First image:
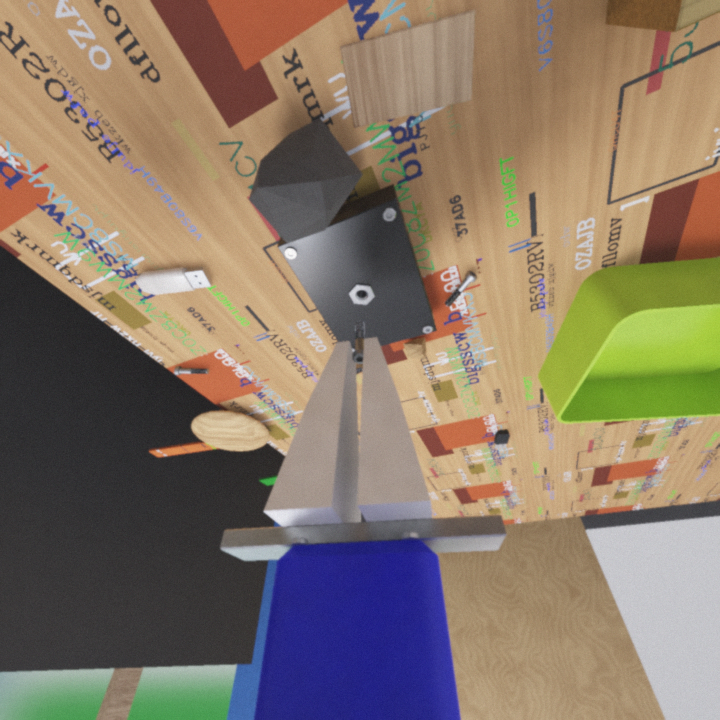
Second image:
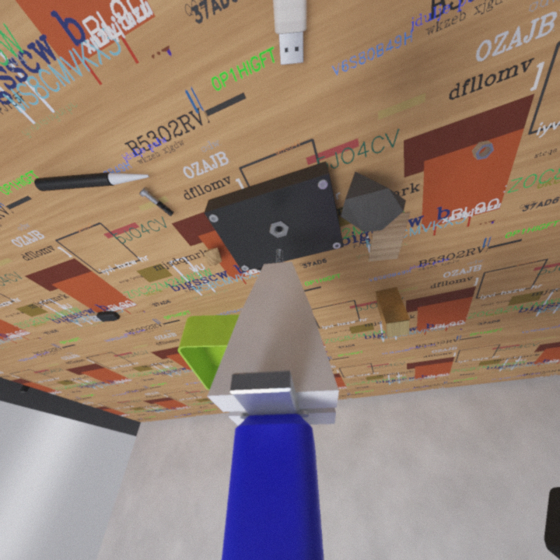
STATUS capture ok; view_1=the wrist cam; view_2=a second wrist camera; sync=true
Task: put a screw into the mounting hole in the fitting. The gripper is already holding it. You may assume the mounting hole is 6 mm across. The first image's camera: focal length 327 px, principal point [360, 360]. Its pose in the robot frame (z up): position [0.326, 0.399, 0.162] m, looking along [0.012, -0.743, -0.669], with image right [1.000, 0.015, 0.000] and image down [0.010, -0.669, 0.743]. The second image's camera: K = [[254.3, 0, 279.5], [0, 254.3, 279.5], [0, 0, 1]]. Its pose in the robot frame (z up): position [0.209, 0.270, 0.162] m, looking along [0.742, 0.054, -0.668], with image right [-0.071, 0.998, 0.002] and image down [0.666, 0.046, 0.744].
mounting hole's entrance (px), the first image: [361, 295]
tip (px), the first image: [360, 323]
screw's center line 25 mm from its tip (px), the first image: [360, 357]
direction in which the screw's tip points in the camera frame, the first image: [0.00, -0.74, 0.67]
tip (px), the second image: [279, 251]
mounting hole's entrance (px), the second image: [279, 230]
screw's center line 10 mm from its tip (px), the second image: [279, 261]
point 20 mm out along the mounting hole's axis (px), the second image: [279, 247]
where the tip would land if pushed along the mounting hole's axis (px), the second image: [279, 229]
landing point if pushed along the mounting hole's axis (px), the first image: [360, 295]

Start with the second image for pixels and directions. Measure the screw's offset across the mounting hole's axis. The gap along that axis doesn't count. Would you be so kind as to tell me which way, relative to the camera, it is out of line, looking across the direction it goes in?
Toward the camera

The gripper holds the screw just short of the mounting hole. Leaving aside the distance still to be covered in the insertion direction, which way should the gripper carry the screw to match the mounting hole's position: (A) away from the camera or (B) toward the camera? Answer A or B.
A

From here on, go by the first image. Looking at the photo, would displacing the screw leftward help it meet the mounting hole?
No

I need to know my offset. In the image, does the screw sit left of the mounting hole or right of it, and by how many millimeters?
Left of it, 1.1 mm

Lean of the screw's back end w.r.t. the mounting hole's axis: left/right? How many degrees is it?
0 degrees
